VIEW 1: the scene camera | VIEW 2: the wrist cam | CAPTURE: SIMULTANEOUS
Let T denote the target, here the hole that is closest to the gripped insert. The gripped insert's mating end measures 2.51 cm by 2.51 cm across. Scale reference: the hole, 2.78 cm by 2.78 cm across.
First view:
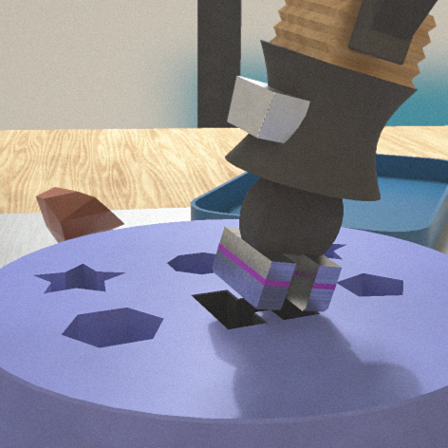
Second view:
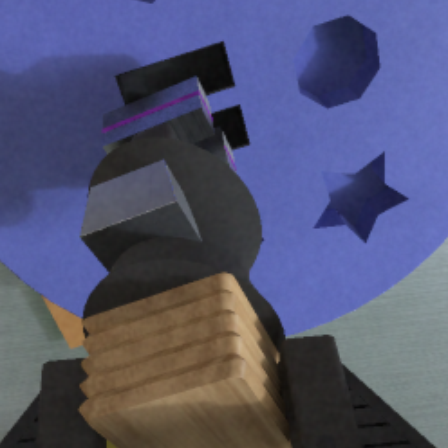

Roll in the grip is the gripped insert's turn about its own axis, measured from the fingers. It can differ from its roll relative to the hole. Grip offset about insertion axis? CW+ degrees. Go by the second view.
-20.2°
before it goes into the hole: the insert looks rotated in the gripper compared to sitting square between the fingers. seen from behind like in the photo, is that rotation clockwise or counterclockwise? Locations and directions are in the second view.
counterclockwise
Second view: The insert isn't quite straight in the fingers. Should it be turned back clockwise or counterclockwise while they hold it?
It should be turned back clockwise, 20.2 degrees.
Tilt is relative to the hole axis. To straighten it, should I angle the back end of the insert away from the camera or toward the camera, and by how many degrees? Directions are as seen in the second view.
Toward the camera, 15.0 degrees
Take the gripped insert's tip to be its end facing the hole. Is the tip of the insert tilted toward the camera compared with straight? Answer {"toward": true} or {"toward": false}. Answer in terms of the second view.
{"toward": true}
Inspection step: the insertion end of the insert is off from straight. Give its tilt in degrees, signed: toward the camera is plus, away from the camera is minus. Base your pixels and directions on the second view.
15.0°
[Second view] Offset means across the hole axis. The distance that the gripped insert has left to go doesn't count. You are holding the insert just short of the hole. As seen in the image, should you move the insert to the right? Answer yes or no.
Yes
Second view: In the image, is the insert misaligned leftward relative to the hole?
Yes
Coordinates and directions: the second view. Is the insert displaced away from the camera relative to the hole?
Yes
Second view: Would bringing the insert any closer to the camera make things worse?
No
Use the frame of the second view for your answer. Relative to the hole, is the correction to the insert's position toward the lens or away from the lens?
Toward the lens
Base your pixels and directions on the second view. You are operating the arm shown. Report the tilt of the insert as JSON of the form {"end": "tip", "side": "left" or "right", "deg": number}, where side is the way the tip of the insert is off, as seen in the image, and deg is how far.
{"end": "tip", "side": "right", "deg": 5.2}
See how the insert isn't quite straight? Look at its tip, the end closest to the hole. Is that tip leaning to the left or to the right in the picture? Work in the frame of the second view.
Right
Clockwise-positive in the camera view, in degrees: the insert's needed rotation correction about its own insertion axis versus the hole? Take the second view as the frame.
7.9°
